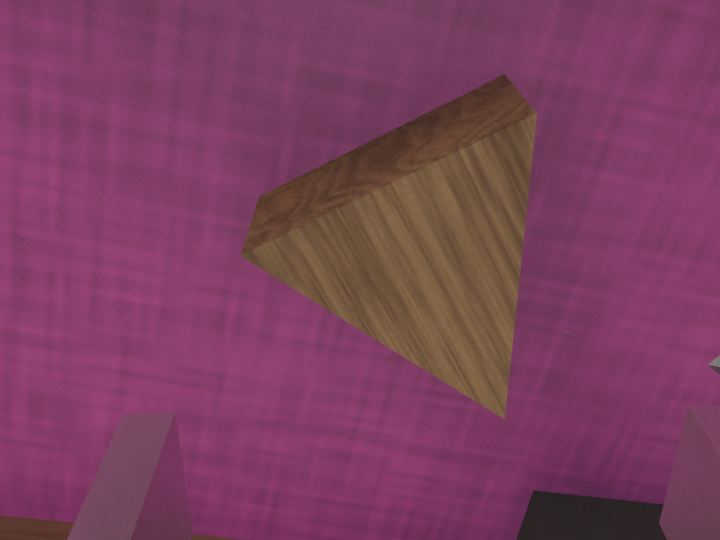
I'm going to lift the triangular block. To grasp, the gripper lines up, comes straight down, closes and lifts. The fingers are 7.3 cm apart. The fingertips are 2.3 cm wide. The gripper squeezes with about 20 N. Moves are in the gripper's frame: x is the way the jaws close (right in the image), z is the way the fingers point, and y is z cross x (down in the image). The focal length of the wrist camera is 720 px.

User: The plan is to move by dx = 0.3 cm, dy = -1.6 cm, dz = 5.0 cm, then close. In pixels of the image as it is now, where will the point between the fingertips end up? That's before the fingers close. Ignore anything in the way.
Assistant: [420, 233]

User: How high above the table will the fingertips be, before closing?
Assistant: 1.0 cm

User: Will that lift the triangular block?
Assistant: Yes
